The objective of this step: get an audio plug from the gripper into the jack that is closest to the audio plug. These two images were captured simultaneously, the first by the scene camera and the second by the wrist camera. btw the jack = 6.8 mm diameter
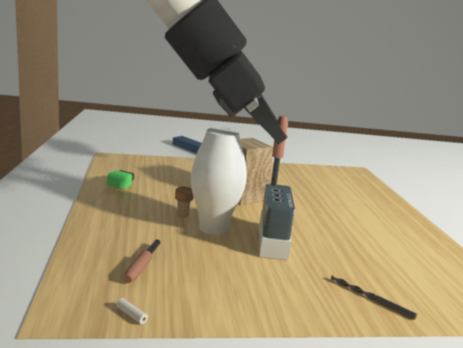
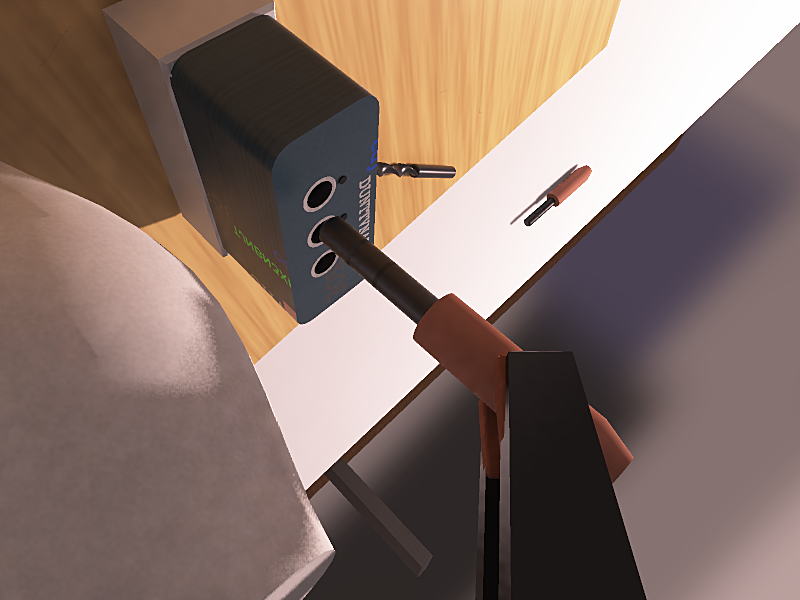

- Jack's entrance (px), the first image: [275, 190]
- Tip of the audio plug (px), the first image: [273, 185]
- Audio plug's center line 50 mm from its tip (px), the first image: [280, 137]
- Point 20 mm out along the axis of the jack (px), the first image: [278, 172]
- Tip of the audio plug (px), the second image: [327, 226]
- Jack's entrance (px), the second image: [319, 194]
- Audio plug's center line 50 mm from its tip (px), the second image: [517, 388]
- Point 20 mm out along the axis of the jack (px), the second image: [386, 253]
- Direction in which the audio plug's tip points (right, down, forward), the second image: [-0.71, -0.61, 0.36]
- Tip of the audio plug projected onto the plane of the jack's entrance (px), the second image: [307, 208]
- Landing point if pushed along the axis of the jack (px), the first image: [272, 190]
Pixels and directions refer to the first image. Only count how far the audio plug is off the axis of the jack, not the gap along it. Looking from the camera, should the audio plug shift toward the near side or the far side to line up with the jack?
Far side
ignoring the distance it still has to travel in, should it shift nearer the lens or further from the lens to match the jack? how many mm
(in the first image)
further from the lens, 2.0 mm
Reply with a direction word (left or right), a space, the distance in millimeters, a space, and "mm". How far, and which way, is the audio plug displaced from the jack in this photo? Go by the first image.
left 3.2 mm
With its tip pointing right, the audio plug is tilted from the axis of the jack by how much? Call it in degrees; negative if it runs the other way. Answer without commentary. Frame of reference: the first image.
0.0
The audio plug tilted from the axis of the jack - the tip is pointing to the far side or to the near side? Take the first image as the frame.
Near side
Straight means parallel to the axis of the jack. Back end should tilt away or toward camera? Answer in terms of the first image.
toward
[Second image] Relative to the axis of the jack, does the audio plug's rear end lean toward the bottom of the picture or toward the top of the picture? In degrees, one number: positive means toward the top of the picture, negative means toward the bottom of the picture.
1.5
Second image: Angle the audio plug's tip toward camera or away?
toward
